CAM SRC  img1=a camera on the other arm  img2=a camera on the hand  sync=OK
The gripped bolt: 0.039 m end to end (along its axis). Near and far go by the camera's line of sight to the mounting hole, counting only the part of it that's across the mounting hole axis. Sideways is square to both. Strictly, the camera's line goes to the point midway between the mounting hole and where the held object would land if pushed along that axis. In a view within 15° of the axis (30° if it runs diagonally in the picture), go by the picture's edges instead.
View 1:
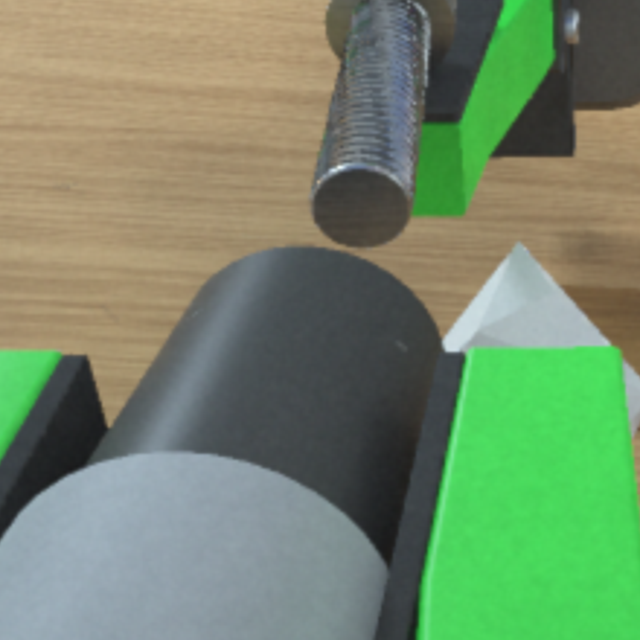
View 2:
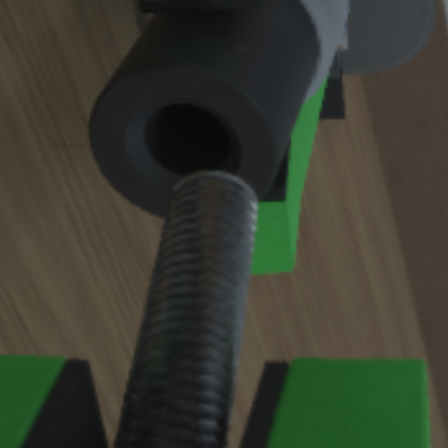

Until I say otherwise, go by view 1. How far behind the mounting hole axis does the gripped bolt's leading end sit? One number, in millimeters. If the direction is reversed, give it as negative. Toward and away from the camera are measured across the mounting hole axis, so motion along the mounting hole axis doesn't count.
-6.0
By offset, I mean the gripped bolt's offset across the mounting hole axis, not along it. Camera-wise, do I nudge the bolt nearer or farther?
farther
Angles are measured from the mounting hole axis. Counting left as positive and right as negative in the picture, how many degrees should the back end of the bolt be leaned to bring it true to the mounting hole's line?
-9°
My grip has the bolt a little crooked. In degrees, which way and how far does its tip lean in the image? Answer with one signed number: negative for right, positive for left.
-9°
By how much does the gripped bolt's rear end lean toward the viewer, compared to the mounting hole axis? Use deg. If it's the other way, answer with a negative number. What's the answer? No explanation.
3
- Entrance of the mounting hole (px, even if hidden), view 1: (314, 360)
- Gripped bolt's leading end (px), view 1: (361, 209)
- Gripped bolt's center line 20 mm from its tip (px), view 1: (380, 86)
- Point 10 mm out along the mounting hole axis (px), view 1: (346, 287)
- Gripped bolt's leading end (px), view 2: (214, 202)
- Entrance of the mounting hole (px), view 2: (183, 148)
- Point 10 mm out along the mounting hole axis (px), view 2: (154, 204)
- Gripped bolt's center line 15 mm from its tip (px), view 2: (192, 325)
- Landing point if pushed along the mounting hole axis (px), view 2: (243, 137)
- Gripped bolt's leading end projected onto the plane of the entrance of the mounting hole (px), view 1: (324, 285)
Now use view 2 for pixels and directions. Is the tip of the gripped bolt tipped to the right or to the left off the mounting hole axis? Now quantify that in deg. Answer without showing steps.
Left, 9°
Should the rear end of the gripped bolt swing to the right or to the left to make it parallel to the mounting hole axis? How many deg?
Left, 9°
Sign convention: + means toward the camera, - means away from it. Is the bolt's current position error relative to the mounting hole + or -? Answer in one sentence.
The error is +.
